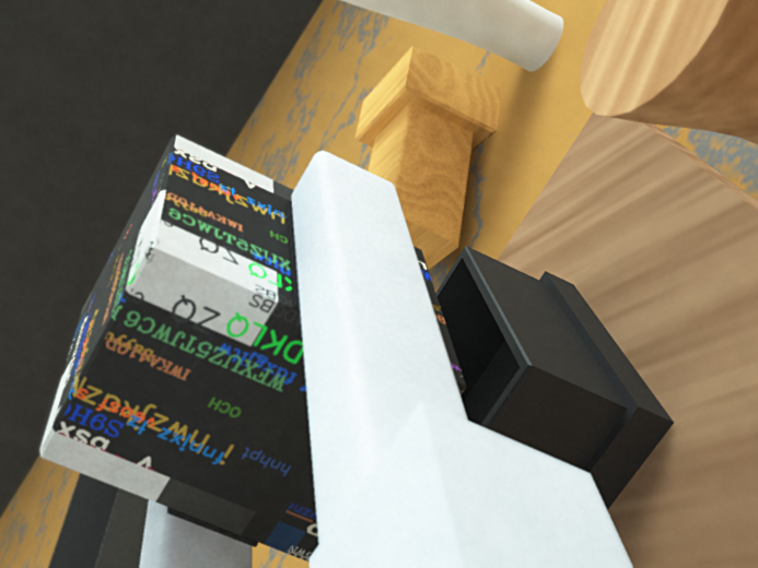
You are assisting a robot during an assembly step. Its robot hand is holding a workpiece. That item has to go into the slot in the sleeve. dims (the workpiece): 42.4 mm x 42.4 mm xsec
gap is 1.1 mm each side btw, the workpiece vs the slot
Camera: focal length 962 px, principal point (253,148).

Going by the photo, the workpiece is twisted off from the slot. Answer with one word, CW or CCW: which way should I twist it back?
CCW
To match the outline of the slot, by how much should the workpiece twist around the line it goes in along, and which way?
Anticlockwise, 3.8°.
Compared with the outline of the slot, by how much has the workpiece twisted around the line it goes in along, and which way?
Clockwise, 3.8°.
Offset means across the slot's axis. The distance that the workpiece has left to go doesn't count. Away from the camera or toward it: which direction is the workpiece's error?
Toward the camera.
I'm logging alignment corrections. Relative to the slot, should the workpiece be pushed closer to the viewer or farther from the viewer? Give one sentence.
It should be pushed farther from the viewer.
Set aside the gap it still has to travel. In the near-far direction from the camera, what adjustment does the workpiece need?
Move it farther from the camera.
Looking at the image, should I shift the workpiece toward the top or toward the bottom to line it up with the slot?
Shift it toward the top of the image.
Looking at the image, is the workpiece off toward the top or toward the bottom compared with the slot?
It's off toward the bottom of the image.
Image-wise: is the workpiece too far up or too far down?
Too far down
